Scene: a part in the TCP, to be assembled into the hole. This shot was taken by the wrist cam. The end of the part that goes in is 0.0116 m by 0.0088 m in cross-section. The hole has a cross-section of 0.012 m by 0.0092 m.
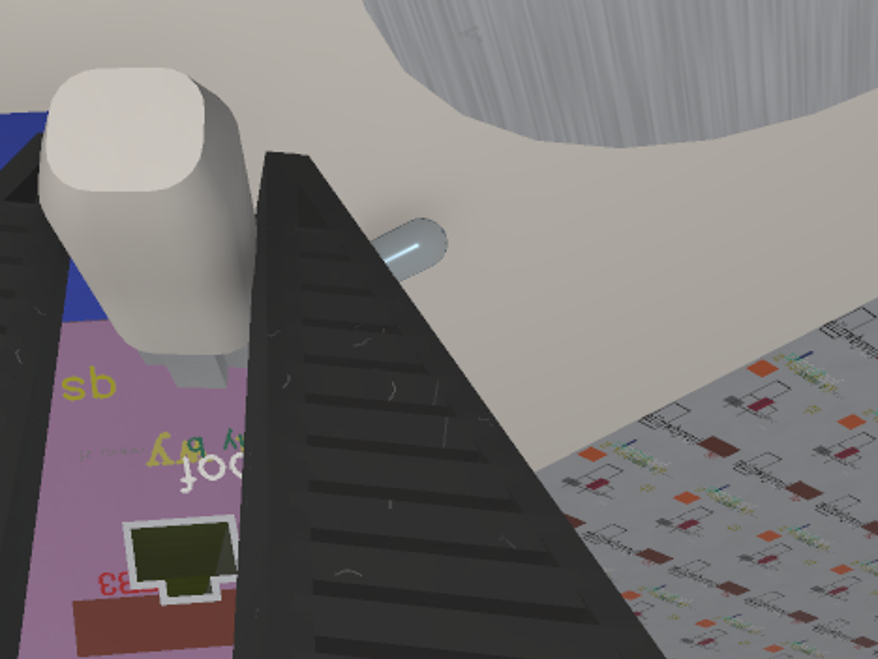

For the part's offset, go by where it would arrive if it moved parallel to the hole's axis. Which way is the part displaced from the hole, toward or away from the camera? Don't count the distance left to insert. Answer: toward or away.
away
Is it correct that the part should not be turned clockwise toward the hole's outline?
Yes
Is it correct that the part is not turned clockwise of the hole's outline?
No
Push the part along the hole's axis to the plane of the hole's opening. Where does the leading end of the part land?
(175, 501)
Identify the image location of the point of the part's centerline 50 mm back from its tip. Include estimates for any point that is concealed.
(131, 146)
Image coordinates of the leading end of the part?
(204, 335)
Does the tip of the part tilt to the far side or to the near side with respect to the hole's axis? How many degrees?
Far side, 21.8 degrees
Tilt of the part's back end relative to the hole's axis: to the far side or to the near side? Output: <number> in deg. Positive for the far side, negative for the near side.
-21.8
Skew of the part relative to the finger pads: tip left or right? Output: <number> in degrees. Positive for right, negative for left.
9.0
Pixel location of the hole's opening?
(183, 551)
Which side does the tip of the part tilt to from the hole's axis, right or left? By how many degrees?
Right, 7.8 degrees
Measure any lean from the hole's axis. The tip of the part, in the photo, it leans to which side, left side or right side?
right
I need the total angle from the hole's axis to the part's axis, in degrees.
23.1 degrees
